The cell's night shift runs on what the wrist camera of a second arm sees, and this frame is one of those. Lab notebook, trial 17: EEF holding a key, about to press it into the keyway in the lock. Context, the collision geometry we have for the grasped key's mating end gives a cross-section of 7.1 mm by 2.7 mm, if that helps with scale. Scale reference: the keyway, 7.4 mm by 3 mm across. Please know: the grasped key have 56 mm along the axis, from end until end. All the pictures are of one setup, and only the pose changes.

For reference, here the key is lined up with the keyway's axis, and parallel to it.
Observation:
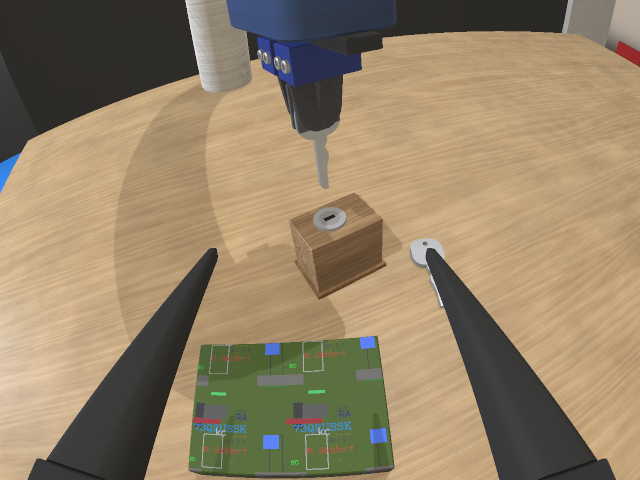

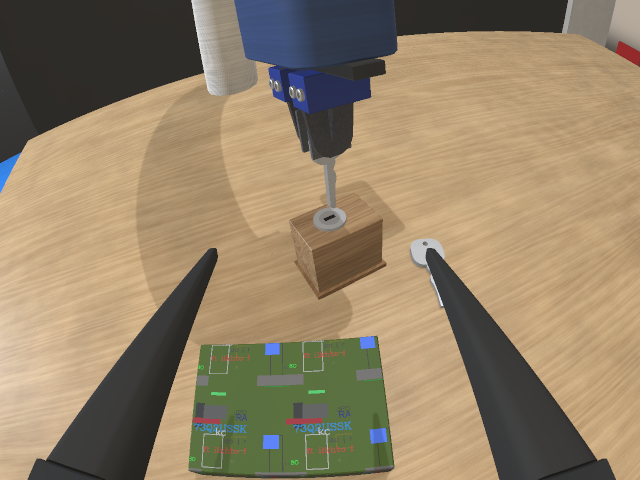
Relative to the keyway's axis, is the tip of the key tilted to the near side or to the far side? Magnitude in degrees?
1 degree to the near side

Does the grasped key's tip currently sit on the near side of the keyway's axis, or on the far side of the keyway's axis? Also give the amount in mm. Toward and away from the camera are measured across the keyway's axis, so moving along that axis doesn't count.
3.2 mm to the far side

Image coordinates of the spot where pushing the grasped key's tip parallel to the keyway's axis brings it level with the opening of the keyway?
[334, 213]

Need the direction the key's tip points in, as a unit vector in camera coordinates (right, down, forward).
[0.09, 0.73, 0.68]

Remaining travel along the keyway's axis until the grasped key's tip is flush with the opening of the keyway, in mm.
5.5 mm

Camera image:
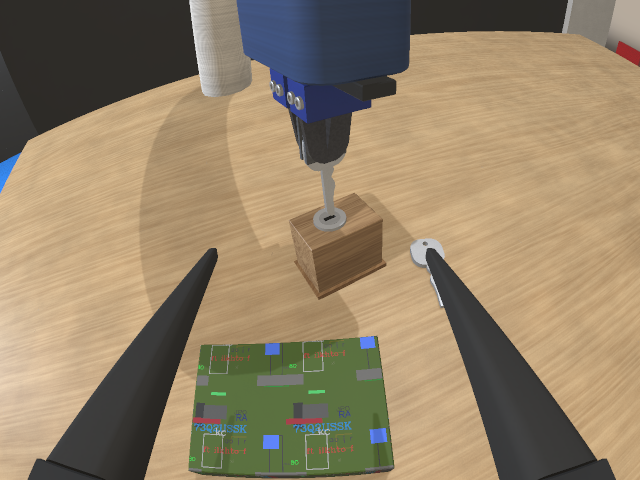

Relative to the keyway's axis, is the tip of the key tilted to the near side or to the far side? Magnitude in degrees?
0 degrees

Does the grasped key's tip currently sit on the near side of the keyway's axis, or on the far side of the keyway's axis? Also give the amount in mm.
4.0 mm to the near side

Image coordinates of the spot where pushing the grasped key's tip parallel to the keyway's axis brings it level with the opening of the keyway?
[332, 221]

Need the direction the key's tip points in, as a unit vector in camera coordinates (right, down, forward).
[0.10, 0.72, 0.68]

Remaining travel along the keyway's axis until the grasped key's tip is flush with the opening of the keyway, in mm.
6.2 mm

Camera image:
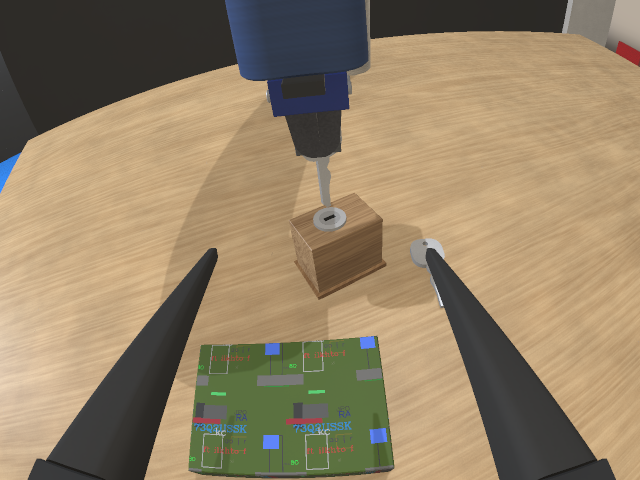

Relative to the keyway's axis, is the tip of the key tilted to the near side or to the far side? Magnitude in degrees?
0 degrees

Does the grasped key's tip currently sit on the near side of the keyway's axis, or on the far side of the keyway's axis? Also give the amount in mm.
0.1 mm to the far side

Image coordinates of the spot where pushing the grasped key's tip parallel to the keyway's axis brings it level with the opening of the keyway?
[329, 217]

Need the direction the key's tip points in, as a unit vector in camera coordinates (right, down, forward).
[0.10, 0.72, 0.68]

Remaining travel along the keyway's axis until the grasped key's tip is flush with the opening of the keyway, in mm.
9.7 mm

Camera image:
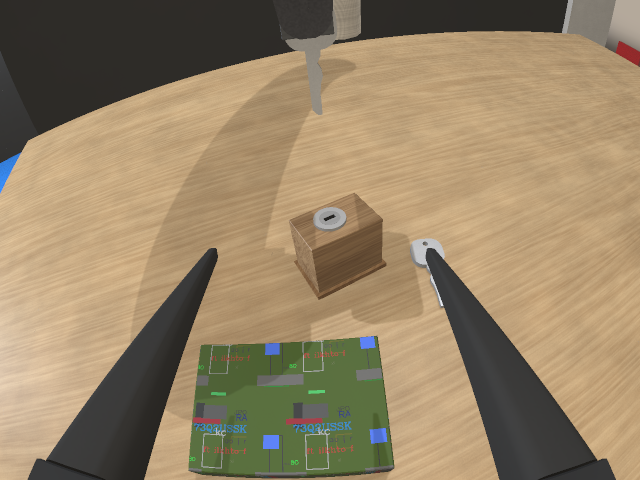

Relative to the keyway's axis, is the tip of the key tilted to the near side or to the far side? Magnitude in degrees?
0 degrees

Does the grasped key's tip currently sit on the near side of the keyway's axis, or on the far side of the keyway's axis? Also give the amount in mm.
0.8 mm to the near side

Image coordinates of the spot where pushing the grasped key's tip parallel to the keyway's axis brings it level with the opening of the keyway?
[332, 218]

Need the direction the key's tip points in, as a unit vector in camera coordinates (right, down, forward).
[0.10, 0.72, 0.68]

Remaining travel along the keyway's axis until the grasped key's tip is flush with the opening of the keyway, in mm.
68.8 mm

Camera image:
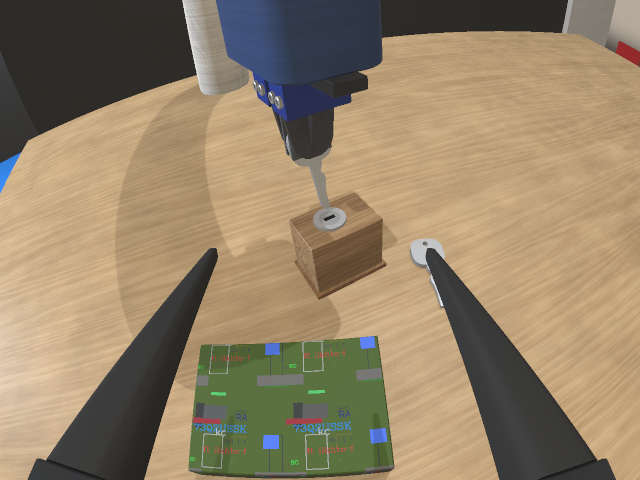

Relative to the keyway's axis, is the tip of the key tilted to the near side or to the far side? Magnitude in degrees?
1 degree to the near side

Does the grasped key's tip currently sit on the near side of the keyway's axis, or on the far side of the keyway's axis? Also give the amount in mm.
1.7 mm to the far side

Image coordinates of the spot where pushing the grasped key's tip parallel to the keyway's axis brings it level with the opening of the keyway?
[328, 216]

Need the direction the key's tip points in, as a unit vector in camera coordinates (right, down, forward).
[0.23, 0.71, 0.67]

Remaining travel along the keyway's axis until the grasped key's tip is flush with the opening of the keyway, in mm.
6.9 mm

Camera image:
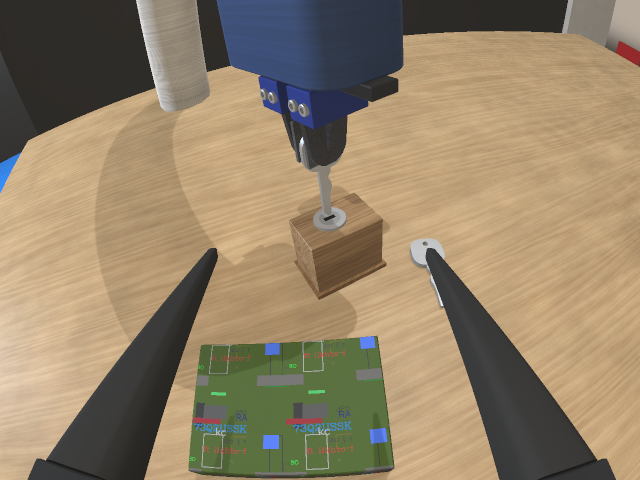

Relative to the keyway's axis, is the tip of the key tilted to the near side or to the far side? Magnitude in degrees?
0 degrees

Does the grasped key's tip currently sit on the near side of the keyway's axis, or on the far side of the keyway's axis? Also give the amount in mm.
0.0 mm

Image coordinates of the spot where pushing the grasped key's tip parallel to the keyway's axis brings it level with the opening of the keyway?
[329, 217]

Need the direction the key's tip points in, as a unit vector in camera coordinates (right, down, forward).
[0.10, 0.72, 0.68]

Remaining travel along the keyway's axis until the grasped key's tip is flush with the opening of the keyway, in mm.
3.3 mm

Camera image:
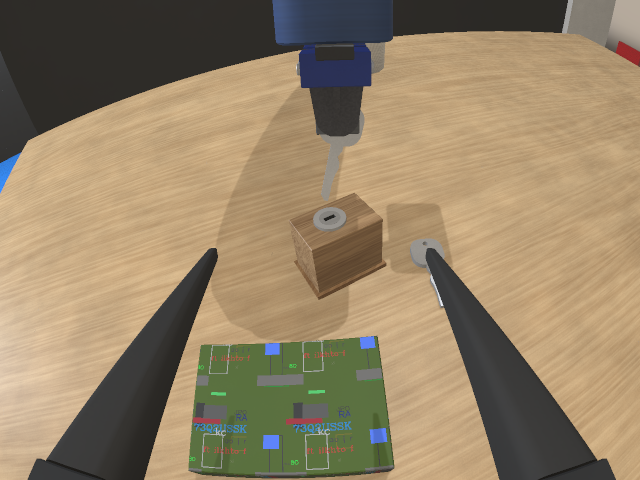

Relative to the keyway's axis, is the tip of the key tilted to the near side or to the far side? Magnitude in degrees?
17 degrees to the near side

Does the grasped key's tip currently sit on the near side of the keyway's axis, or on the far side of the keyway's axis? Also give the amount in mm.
1.3 mm to the near side

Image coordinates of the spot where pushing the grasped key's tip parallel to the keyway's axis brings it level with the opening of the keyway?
[328, 219]

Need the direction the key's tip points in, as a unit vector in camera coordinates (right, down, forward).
[-0.18, 0.88, 0.43]

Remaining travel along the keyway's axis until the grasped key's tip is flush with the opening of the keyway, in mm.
14.8 mm
